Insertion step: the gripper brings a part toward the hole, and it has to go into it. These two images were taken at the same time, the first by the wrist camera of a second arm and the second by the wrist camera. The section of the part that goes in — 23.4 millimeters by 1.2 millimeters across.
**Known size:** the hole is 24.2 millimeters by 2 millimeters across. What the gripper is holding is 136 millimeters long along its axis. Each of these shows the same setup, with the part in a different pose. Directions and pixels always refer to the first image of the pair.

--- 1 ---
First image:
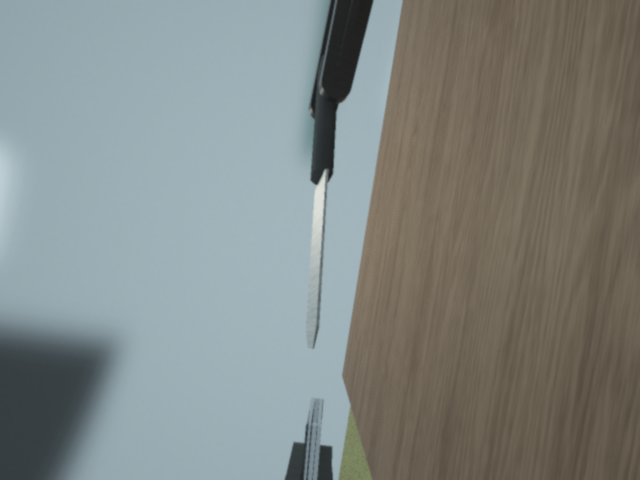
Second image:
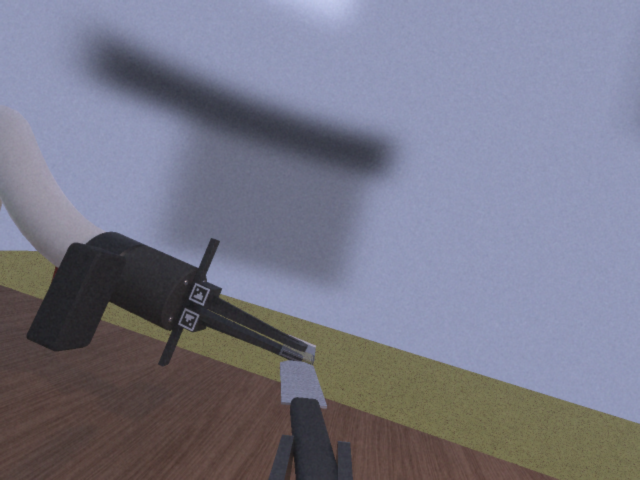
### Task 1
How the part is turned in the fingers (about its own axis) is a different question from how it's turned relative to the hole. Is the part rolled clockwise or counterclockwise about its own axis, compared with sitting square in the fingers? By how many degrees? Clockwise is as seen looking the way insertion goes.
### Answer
3.7 deg clockwise

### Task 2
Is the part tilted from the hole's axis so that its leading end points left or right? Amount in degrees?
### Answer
1.7 deg right

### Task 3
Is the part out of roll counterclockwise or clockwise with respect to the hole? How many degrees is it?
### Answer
13.3 deg counterclockwise

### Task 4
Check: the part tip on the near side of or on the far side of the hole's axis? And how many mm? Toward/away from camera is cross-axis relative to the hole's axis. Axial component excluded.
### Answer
0.2 mm to the far side

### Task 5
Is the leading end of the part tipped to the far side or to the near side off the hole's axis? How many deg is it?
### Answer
8.1 deg to the near side

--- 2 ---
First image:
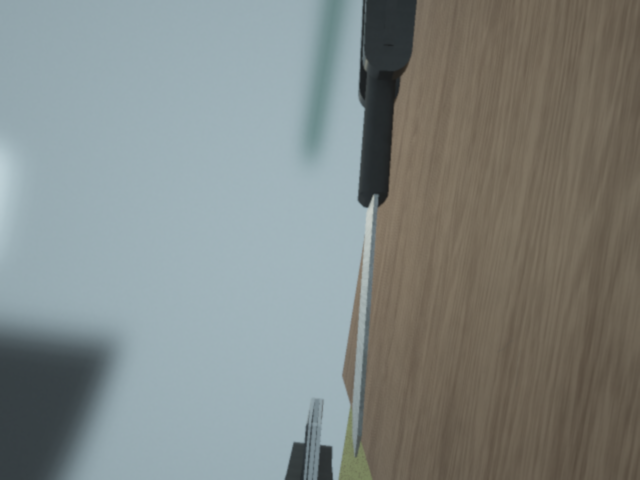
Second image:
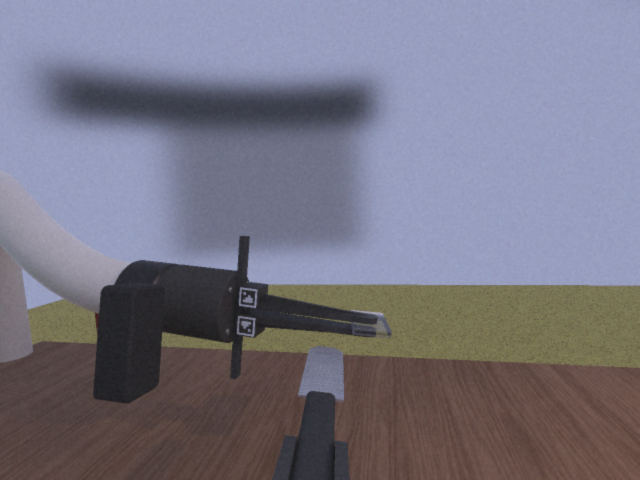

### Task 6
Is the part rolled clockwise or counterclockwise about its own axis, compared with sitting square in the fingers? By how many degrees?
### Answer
0.5 deg clockwise

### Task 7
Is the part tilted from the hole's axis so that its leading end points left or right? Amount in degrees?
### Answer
0.0 deg

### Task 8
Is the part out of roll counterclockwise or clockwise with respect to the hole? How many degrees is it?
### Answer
0.5 deg clockwise

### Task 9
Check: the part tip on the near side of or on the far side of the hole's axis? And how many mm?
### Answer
31.2 mm to the near side

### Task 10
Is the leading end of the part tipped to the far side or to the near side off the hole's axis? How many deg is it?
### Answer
0.0 deg

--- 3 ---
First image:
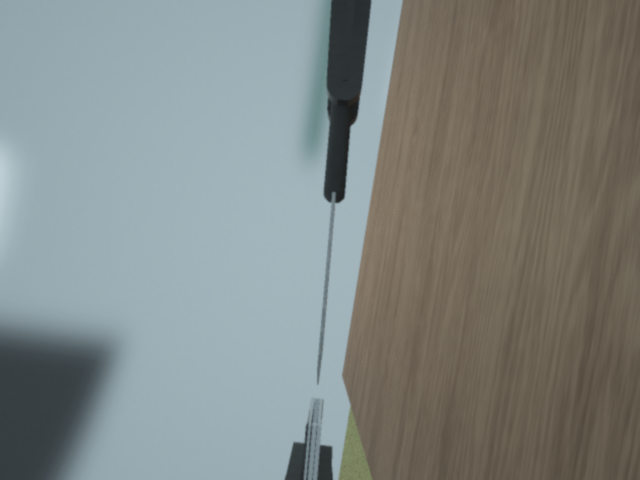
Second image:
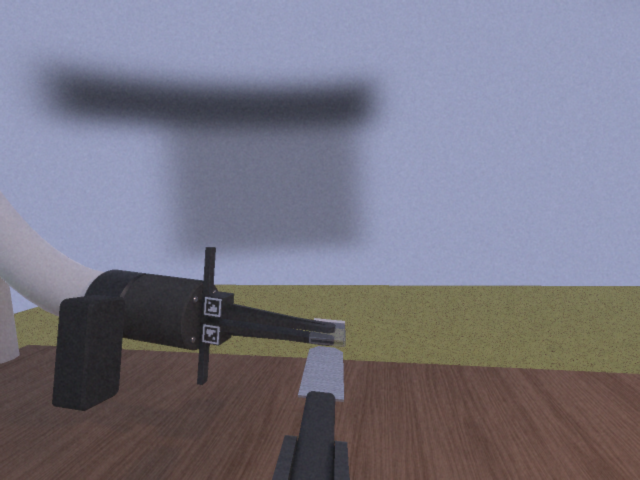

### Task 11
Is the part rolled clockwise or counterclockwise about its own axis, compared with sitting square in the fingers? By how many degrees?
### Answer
0.0 deg

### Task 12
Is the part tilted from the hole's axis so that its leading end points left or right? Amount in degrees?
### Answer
0.0 deg

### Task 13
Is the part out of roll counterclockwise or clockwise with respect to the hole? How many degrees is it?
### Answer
0.0 deg

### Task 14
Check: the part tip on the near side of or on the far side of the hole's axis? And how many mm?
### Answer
0.0 mm

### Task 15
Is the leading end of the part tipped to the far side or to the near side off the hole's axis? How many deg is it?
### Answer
0.0 deg

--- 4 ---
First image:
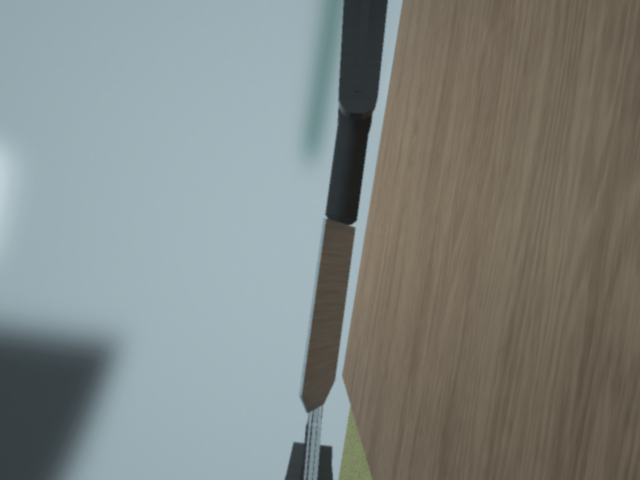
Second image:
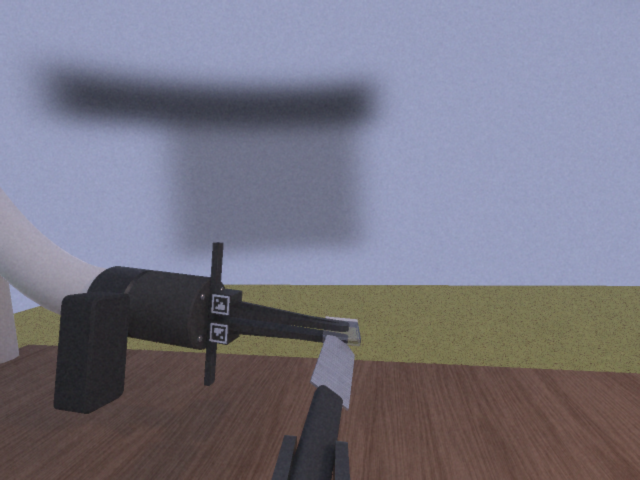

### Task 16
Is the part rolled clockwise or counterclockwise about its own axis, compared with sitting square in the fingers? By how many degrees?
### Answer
30.6 deg clockwise

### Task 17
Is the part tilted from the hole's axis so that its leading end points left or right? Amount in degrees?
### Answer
2.9 deg left

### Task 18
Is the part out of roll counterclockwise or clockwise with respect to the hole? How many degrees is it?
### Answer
30.7 deg clockwise

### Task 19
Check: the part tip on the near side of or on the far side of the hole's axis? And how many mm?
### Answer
0.1 mm to the near side

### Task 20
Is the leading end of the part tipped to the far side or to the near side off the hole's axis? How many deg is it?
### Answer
5.1 deg to the far side

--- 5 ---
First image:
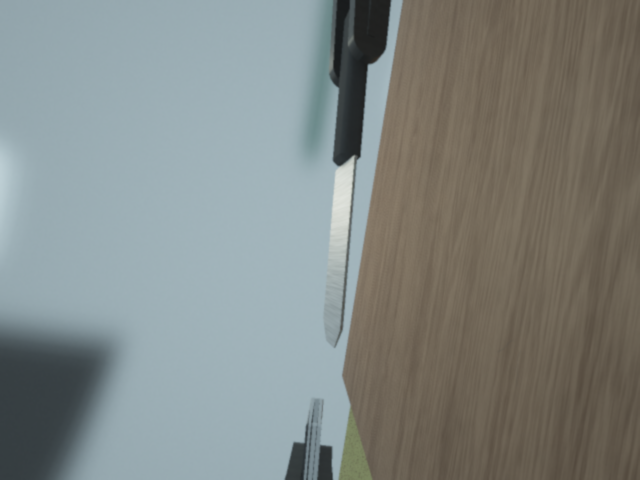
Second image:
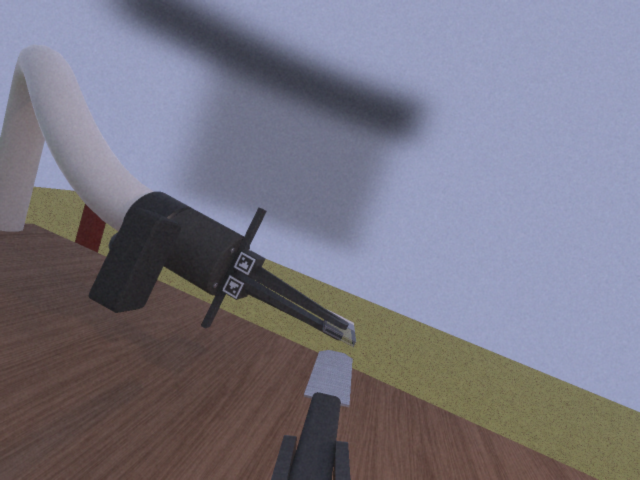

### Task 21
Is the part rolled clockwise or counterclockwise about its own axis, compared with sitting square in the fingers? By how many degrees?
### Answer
5.5 deg clockwise

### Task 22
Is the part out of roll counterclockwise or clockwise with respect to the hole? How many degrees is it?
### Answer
16.8 deg counterclockwise

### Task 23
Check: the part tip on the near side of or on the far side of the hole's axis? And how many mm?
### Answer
0.3 mm to the near side

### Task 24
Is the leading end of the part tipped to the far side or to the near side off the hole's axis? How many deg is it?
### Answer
3.9 deg to the far side

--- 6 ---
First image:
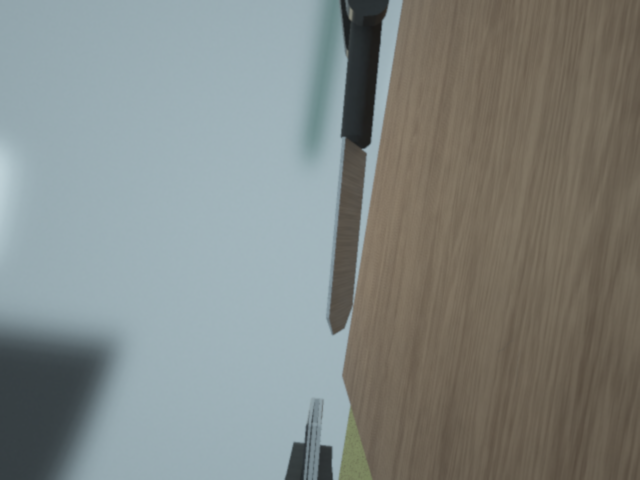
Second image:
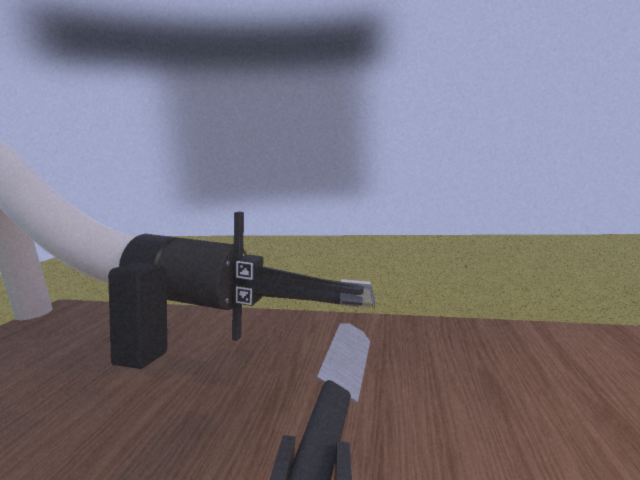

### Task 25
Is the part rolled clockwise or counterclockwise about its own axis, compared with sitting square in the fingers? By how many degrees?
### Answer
23.5 deg clockwise

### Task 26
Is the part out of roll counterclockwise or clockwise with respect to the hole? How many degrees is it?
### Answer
23.6 deg clockwise

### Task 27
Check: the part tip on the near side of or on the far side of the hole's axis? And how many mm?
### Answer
1.5 mm to the near side

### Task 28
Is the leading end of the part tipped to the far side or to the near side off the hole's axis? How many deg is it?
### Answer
9.7 deg to the far side
